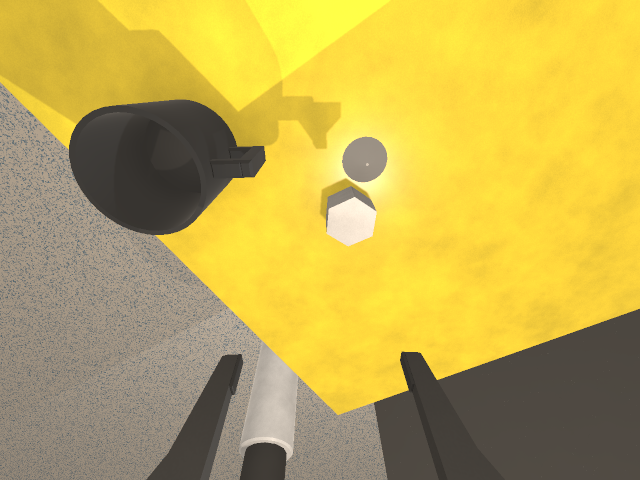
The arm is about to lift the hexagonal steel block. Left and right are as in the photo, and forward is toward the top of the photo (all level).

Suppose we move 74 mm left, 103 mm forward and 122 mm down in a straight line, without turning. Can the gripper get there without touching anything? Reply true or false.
false
